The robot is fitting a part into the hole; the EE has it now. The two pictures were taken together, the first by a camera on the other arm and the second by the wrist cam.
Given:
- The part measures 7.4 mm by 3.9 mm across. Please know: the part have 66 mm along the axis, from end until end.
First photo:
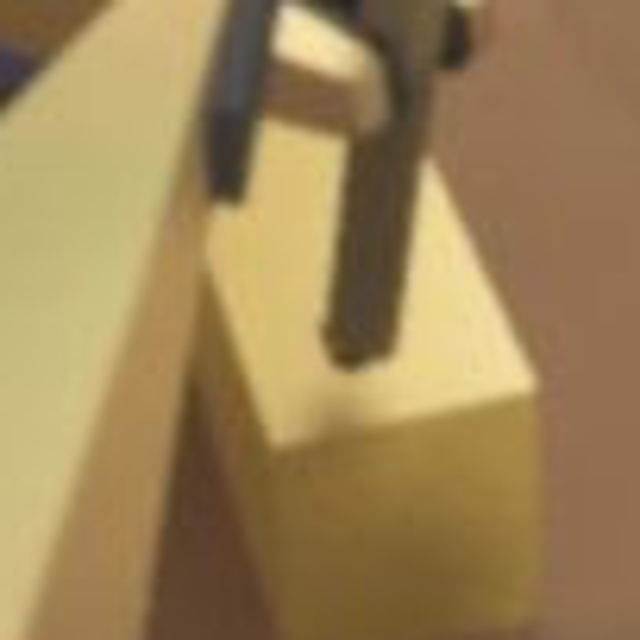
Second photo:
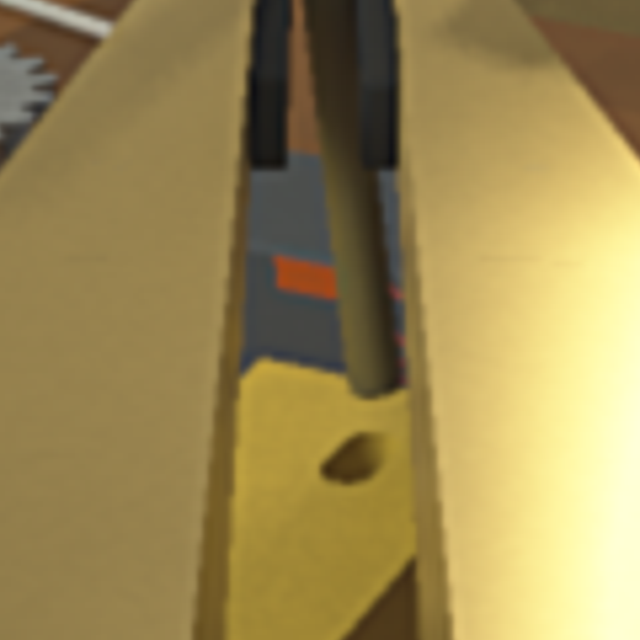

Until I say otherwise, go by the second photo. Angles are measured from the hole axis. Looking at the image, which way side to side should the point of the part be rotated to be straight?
Left
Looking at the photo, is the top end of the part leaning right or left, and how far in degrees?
Left, 3.7°
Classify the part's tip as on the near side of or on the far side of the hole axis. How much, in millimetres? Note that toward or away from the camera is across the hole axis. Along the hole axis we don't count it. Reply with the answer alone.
far side, 3.6 mm
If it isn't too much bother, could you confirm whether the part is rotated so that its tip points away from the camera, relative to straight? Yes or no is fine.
No
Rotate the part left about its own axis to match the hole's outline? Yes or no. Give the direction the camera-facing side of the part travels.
yes
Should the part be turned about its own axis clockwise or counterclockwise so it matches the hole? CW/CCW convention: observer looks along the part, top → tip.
clockwise
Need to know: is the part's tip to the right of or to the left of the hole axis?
right
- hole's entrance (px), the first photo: (346, 342)
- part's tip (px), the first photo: (361, 337)
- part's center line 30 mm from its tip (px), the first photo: (395, 65)
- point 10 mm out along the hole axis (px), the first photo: (341, 256)
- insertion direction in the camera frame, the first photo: [0.01, 0.85, 0.53]
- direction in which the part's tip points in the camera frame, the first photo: [-0.12, 0.83, 0.55]
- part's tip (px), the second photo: (375, 380)
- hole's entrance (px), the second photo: (359, 457)
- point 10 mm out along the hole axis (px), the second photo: (352, 330)
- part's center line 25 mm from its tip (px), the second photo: (336, 48)
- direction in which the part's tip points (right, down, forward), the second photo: [0.12, 0.99, 0.13]
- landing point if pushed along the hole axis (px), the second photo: (378, 431)
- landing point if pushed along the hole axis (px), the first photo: (363, 371)
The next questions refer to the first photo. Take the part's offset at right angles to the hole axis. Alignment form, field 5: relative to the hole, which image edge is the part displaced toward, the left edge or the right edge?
Right edge
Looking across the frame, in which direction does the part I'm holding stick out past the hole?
To the right.
